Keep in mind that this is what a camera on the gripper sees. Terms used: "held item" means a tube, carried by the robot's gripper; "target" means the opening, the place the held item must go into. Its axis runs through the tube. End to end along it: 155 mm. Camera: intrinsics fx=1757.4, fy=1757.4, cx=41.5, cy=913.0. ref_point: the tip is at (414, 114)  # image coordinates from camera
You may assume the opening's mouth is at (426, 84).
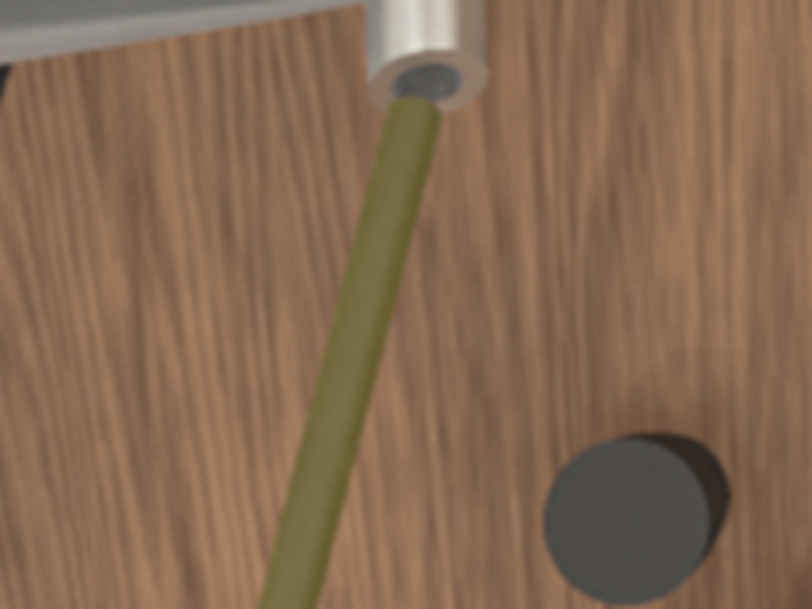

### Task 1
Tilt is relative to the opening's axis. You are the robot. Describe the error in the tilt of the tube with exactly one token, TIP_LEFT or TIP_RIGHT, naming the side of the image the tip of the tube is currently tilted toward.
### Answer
TIP_RIGHT
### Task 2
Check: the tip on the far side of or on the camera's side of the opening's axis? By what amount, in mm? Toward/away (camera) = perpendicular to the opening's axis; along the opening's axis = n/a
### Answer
1 mm to the camera's side
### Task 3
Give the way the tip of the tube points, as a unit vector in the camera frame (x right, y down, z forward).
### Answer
[0.26, -0.96, 0.12]
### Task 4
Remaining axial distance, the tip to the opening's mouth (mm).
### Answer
3 mm
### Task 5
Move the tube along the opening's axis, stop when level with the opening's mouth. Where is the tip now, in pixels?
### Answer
(413, 80)
